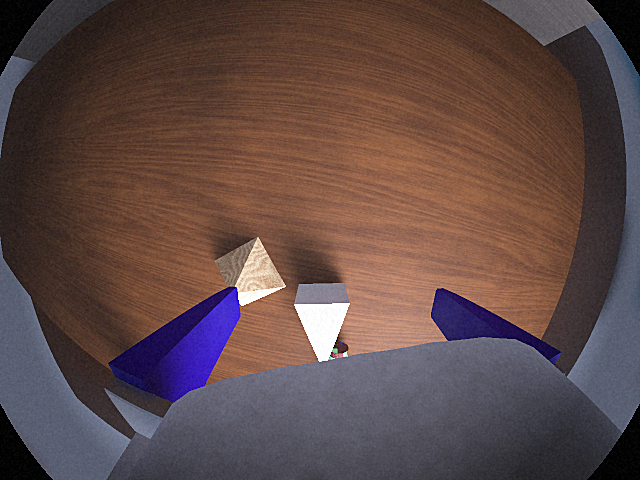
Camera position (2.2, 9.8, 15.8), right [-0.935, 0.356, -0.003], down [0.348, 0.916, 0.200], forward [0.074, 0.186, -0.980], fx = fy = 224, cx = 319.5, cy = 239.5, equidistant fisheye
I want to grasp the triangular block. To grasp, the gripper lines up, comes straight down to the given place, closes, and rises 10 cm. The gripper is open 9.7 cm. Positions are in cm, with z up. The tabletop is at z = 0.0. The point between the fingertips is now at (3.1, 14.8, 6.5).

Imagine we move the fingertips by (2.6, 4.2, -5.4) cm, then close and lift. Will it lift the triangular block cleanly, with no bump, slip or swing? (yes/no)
yes

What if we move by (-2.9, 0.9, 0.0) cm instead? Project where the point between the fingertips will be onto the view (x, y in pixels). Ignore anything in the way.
(401, 300)

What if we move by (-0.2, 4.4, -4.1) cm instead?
(357, 327)

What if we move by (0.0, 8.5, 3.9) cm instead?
(391, 452)

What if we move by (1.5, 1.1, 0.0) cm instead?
(318, 332)

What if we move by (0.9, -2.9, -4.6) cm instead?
(305, 236)

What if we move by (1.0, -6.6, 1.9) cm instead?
(251, 173)

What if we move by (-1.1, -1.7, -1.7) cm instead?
(346, 255)

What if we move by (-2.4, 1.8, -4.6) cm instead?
(375, 283)
